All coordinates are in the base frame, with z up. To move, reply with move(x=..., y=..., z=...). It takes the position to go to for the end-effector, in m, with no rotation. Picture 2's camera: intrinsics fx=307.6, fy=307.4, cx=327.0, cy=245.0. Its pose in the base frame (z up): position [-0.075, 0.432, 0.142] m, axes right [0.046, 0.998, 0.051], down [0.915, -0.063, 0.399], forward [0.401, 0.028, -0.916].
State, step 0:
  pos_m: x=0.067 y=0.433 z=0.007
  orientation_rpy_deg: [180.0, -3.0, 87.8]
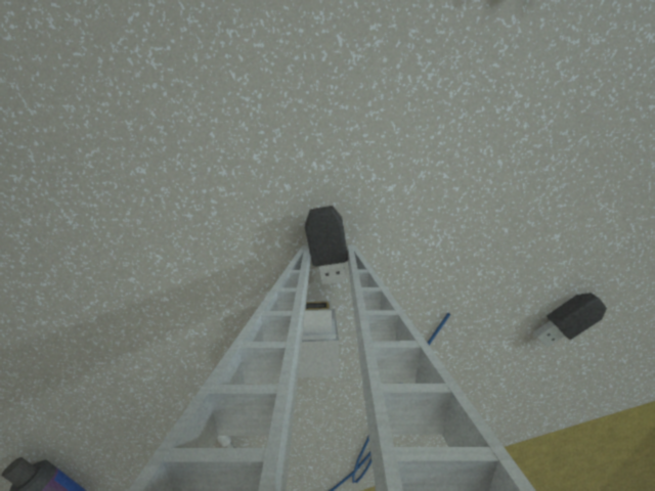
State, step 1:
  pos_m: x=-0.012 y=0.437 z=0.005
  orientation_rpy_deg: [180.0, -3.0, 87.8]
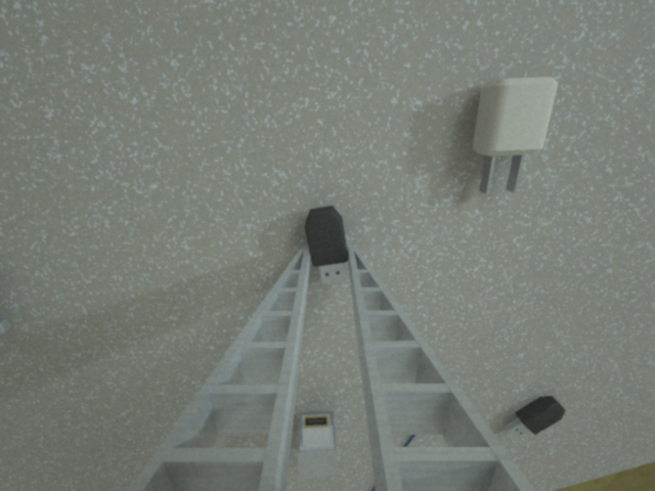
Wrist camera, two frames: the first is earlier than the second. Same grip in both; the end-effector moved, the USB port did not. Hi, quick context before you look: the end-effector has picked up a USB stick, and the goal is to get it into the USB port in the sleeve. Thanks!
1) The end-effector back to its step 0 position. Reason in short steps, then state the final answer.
Now at x=-0.012 y=0.437 z=0.005
Move by x=0.079 y=-0.004 z=0.002
x: -0.012 + 0.079 = 0.067
y: 0.437 - 0.004 = 0.433
z: 0.005 + 0.002 = 0.007
Final answer: move(x=0.067, y=0.433, z=0.007)
